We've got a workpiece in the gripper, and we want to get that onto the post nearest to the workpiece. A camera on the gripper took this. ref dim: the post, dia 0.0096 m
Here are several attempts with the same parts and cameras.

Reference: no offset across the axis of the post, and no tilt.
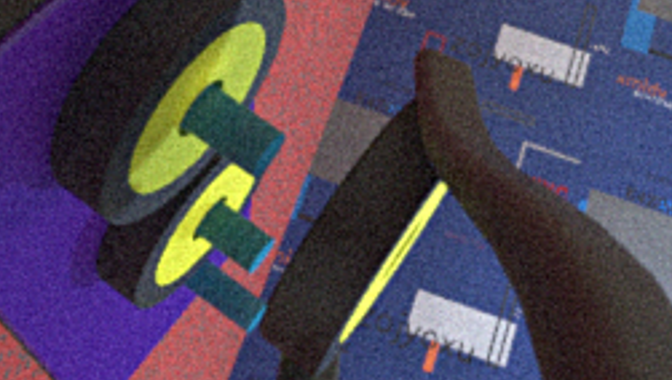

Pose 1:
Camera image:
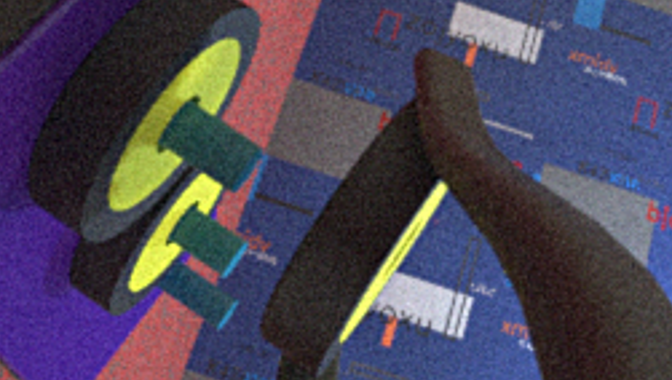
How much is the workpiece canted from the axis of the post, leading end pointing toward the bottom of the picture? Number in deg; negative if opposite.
-1.3
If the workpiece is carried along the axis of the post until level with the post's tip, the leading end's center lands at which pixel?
(258, 151)

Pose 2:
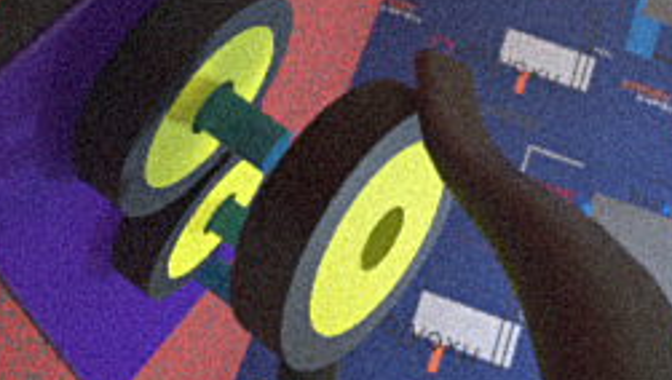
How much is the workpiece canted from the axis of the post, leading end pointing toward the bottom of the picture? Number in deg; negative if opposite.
2.5
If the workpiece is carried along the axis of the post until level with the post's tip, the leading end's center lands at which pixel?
(262, 156)

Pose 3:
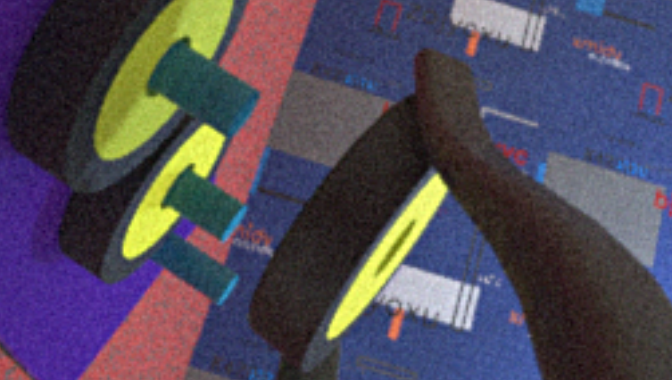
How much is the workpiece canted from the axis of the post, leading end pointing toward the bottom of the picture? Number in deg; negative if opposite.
-4.3
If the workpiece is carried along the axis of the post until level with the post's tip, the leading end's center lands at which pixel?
(240, 141)

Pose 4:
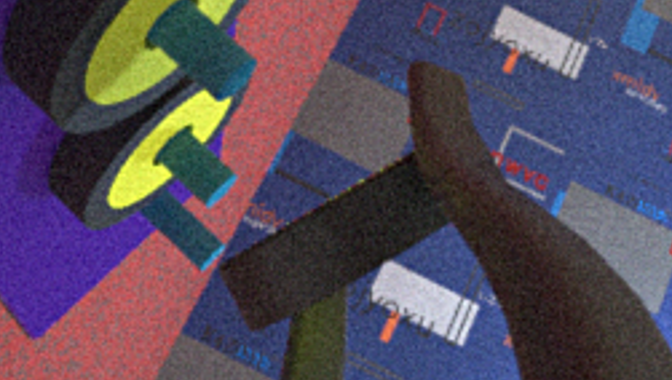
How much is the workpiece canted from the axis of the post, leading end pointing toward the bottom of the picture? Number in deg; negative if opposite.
-18.3
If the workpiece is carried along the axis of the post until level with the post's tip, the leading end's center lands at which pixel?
(242, 96)

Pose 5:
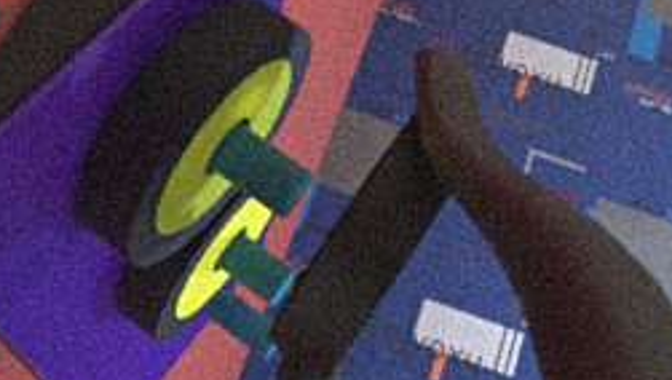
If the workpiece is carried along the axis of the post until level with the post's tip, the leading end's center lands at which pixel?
(308, 182)

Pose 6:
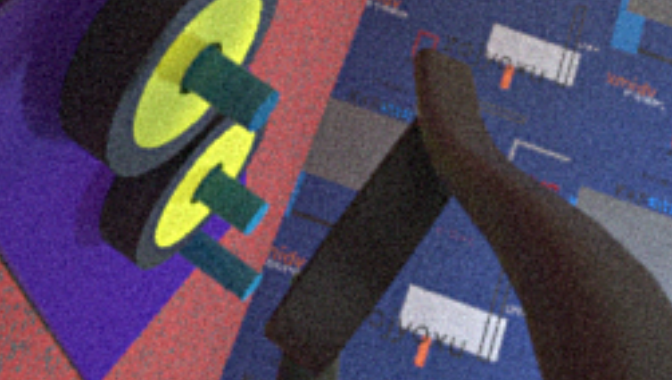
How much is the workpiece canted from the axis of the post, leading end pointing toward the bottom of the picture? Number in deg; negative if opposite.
-2.0
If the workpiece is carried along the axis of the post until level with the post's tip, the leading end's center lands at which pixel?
(236, 130)

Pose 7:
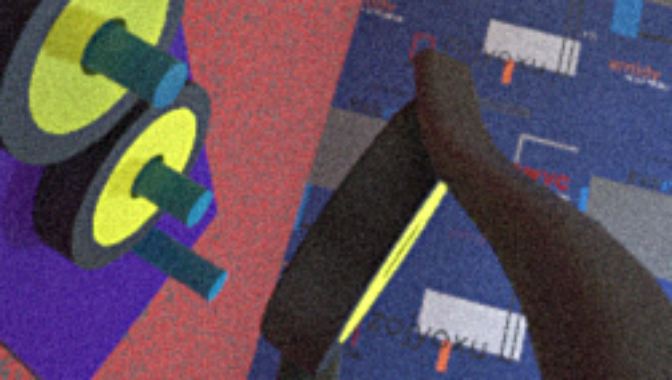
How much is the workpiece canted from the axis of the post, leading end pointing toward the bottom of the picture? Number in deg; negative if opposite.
-4.5
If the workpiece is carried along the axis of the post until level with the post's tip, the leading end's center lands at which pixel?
(165, 103)
